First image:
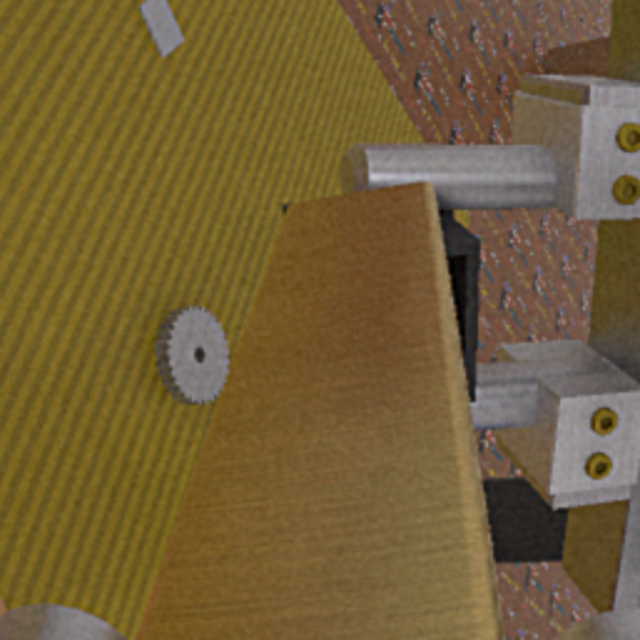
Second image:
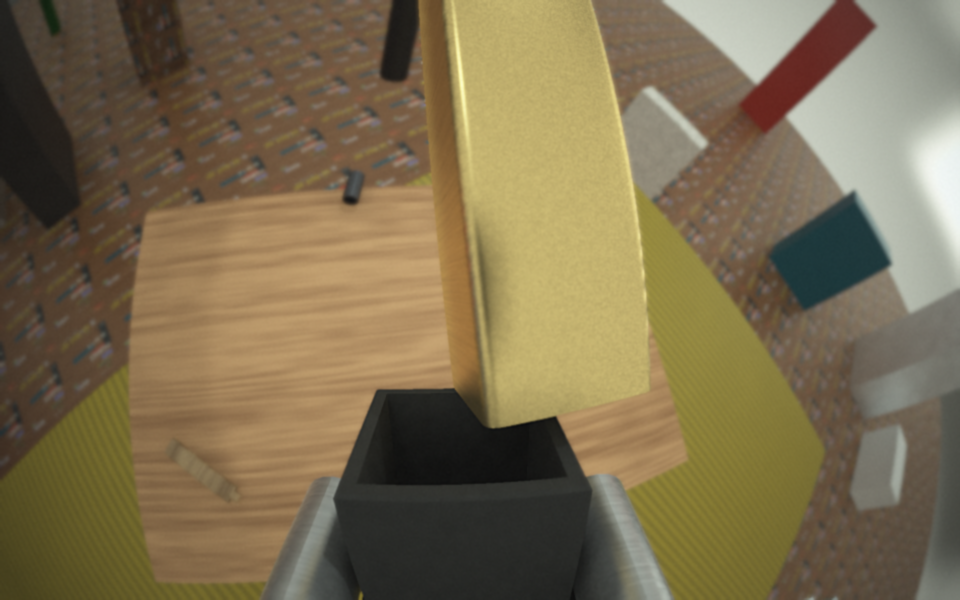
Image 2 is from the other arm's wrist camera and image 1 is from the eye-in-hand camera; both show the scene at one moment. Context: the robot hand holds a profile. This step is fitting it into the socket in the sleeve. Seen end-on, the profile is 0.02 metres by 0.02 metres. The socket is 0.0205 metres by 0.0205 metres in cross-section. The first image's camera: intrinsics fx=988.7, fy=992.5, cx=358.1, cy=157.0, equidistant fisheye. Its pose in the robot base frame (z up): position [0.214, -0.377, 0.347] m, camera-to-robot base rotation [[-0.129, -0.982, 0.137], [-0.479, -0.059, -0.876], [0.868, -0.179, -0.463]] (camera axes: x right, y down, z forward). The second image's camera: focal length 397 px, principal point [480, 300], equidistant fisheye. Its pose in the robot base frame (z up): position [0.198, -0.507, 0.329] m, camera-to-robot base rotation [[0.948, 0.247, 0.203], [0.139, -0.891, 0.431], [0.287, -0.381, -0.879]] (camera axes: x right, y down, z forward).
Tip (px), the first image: [371, 262]
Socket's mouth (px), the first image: [395, 328]
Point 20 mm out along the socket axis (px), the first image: [426, 379]
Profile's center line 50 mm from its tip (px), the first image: [360, 449]
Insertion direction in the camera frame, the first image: [-0.15, -0.14, 0.98]
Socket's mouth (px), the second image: [460, 430]
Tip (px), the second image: [543, 388]
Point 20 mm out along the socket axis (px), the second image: [455, 258]
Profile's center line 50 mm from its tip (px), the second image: [499, 25]
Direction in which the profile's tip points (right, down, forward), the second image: [0.10, 0.99, 0.04]
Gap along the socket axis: 3 mm
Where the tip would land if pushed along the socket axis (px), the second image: [542, 410]
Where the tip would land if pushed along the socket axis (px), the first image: [367, 257]
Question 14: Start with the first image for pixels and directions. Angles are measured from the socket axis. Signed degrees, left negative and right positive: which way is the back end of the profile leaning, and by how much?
-10.5°
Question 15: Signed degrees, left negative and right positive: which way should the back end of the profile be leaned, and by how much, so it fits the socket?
+10.5°
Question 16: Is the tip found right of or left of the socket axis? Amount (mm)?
Left, 4 mm
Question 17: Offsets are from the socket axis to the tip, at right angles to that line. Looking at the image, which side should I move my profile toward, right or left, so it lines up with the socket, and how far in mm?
Right, 4 mm
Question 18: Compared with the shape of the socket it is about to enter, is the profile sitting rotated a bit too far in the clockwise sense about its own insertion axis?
No
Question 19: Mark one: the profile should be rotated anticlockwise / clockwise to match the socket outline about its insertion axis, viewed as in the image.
clockwise
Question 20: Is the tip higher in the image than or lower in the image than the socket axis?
Higher
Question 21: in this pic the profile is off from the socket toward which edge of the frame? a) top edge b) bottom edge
a
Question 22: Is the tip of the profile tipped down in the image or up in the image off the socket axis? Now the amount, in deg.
Up, 4.8°
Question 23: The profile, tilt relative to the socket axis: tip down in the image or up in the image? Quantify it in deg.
Up, 4.8°
